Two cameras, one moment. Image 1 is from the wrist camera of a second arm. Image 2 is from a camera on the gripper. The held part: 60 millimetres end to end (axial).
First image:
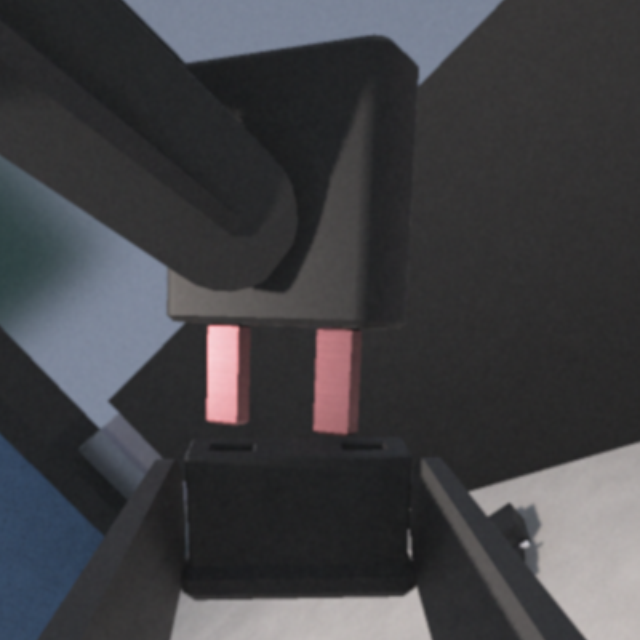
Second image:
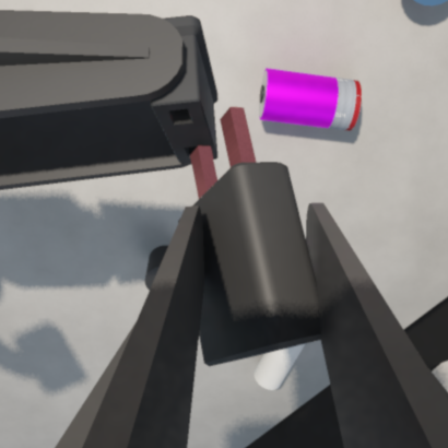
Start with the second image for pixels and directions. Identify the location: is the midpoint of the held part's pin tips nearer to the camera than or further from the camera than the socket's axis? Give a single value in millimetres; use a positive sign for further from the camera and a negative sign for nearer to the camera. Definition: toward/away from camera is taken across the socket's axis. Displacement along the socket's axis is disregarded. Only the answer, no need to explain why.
-4

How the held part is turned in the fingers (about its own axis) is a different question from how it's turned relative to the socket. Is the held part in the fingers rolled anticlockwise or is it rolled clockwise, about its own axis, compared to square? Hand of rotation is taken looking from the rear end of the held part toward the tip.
Clockwise

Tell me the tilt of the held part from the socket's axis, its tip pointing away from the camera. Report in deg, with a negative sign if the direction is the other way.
-1

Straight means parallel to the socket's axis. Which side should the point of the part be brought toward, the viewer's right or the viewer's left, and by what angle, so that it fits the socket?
The viewer's right, 7°

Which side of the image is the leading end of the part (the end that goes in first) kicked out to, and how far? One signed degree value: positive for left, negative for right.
7°

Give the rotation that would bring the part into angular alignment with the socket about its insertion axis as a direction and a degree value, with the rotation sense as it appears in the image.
anticlockwise 30 deg

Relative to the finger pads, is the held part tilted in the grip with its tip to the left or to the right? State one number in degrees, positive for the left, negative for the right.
+10
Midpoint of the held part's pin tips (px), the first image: (279,428)
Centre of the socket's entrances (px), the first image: (298,446)
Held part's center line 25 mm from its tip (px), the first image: (283,283)
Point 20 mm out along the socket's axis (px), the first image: (298,325)
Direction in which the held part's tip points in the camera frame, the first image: [-0.04, 0.99, 0.17]
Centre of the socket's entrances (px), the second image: (188,135)
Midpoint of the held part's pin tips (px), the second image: (214,132)
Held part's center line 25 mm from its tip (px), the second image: (233,218)
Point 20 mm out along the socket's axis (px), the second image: (192,203)
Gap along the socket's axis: 1 mm
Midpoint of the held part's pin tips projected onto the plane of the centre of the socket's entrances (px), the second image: (214,127)
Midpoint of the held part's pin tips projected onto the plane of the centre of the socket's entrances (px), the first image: (279,435)

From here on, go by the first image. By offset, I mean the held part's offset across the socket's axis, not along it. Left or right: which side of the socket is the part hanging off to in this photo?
left

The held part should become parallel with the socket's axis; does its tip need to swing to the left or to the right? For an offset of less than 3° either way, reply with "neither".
neither
